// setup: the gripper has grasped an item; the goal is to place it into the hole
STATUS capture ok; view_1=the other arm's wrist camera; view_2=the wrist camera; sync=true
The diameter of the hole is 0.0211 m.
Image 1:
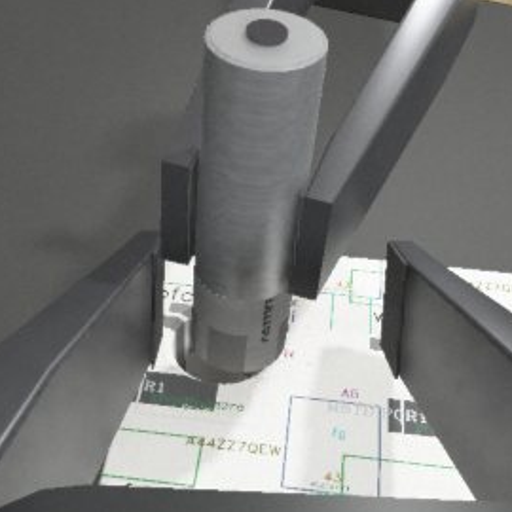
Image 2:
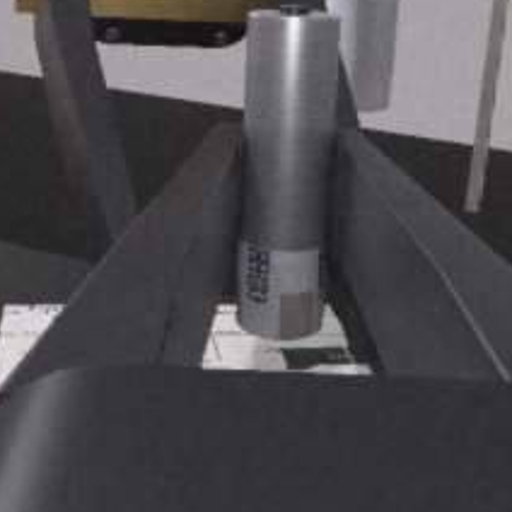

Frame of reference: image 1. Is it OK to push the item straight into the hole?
No. Swing the item's upper end 2.1 deg left, pivoting on its lower end. Move the item 0.003 m left and 0.009 m away from the camera. Then slide it straight in.
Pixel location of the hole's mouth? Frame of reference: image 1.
[222, 341]
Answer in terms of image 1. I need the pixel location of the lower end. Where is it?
[238, 337]
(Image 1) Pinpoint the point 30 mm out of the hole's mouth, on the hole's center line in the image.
[225, 230]
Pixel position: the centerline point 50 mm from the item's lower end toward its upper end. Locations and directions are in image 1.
[258, 121]
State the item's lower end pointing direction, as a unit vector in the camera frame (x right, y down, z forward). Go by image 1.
[-0.06, 0.75, 0.66]
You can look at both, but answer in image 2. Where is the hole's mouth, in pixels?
[302, 389]
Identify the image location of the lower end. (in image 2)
[279, 322]
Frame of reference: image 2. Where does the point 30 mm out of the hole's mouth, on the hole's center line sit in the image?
[316, 250]
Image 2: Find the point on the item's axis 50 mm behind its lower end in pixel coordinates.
[290, 88]
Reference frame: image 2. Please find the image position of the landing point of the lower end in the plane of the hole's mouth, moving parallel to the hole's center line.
[274, 369]
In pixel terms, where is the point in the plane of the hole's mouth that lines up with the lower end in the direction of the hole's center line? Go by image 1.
[236, 374]
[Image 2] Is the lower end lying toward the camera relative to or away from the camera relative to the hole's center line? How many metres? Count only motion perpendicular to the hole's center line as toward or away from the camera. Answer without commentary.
Away, 0.007 m
